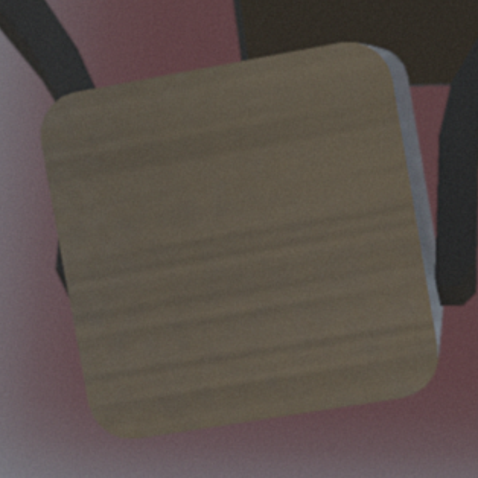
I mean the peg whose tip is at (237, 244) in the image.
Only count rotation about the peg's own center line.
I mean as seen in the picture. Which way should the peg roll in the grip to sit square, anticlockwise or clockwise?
clockwise
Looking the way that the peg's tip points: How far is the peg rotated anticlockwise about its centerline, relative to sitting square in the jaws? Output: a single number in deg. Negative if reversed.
-9
